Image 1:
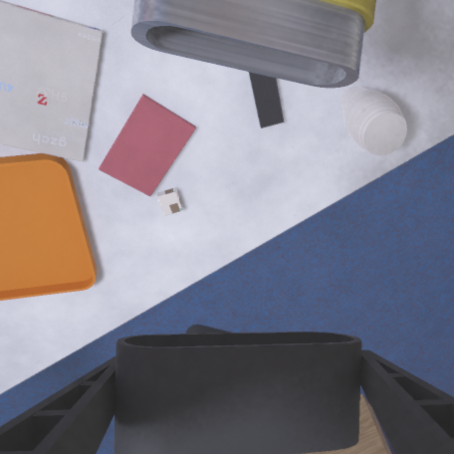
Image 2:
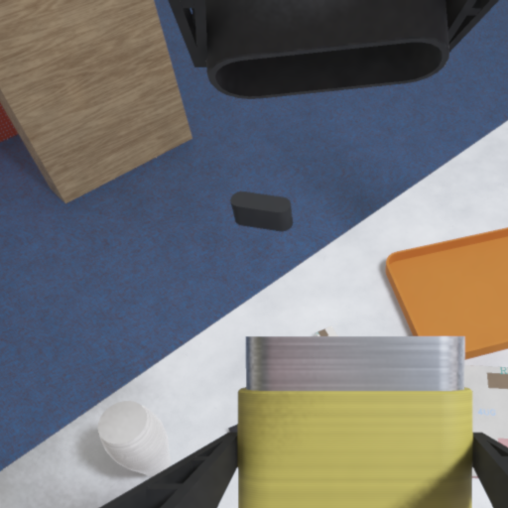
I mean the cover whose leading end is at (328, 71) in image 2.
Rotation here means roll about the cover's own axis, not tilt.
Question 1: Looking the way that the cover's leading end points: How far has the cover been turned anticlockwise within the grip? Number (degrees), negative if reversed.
-17
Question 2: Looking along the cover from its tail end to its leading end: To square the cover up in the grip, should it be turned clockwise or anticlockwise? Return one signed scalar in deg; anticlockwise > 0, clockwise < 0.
17
